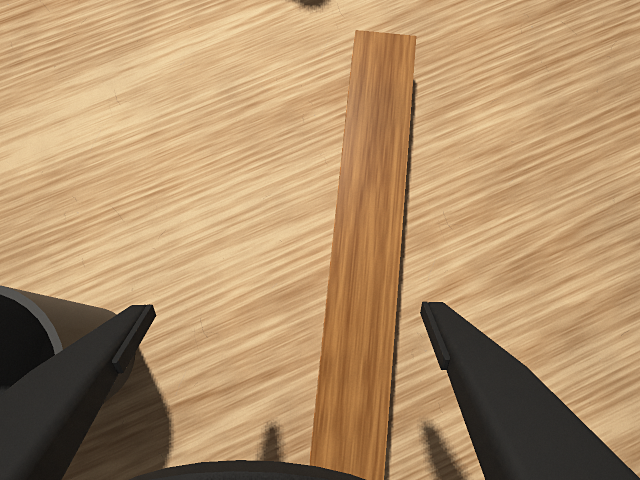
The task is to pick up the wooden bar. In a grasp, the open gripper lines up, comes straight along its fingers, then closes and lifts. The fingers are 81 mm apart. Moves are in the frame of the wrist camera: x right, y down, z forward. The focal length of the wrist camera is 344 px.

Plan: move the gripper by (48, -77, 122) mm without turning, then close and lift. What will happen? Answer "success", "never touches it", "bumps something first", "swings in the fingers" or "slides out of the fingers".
success

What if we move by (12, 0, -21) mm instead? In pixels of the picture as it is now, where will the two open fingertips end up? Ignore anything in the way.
(162, 327) and (496, 323)

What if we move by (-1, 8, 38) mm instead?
(196, 310) and (391, 308)

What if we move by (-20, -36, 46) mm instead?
(158, 206) and (343, 204)

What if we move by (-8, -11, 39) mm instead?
(179, 264) and (373, 262)
